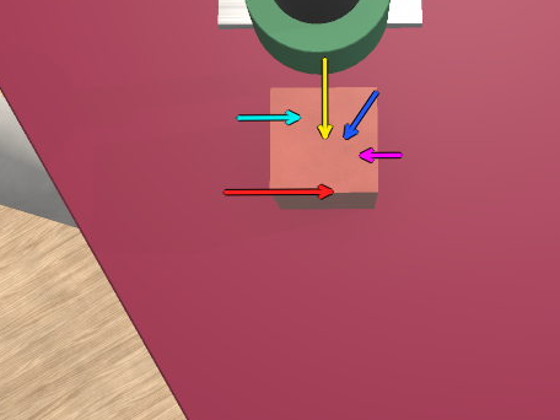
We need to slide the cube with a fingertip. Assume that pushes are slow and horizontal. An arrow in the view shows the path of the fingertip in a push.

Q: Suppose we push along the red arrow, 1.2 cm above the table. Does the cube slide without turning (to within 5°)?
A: No

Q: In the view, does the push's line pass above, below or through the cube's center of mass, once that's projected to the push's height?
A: Below it

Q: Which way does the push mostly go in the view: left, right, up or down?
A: right

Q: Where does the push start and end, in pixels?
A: From (225, 192) to (330, 191)
